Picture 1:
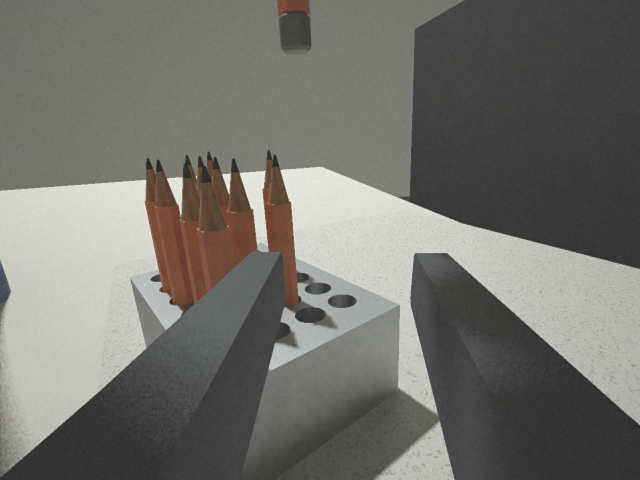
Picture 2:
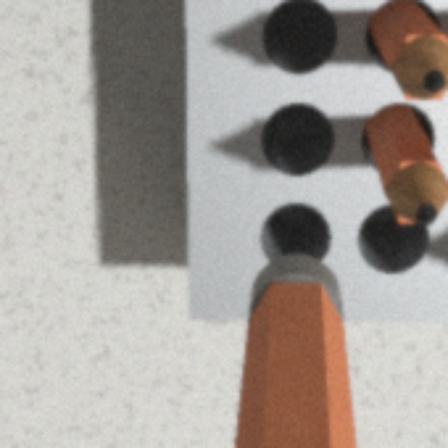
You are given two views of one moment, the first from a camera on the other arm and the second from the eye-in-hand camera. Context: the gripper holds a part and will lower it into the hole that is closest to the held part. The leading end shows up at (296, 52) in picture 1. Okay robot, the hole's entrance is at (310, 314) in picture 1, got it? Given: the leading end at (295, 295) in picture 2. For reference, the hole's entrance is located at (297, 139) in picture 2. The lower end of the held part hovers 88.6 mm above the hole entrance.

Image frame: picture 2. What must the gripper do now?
Shift the part 1 mm toward the top of the picture. Then push it straight in.

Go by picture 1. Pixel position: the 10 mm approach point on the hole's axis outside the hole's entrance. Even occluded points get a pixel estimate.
(308, 290)

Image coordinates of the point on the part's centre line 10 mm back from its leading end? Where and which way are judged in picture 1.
(294, 13)

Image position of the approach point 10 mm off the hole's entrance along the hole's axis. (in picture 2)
(297, 150)

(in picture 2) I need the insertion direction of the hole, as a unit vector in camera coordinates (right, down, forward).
[0.07, -0.39, 0.92]

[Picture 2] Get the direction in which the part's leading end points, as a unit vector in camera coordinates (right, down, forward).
[0.07, -0.39, 0.92]

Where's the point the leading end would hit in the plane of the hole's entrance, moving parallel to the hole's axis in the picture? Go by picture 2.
(296, 146)

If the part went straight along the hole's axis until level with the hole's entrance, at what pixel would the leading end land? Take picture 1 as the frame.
(312, 314)

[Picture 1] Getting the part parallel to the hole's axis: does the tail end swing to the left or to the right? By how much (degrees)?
0°
